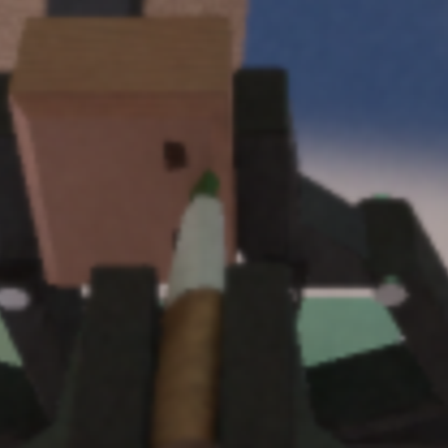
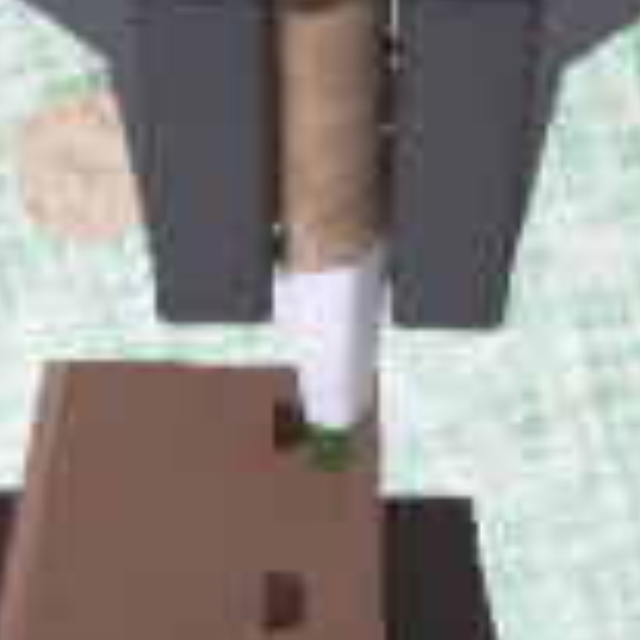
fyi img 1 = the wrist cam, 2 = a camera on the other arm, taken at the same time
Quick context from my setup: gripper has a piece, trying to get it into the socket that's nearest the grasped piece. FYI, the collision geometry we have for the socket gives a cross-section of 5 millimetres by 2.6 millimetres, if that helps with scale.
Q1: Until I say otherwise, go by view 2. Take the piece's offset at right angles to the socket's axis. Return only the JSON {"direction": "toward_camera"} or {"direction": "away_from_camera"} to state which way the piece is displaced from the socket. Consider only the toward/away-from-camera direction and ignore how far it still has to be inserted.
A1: {"direction": "toward_camera"}
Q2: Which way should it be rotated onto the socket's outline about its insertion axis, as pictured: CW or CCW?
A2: CCW
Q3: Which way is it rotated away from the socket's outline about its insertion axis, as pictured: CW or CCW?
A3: CW
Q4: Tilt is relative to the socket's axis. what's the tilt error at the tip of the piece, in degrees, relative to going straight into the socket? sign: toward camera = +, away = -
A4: +2°
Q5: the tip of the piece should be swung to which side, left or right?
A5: left
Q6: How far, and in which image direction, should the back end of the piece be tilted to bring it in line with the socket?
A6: 2° to the right
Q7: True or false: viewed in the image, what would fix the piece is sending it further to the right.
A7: False
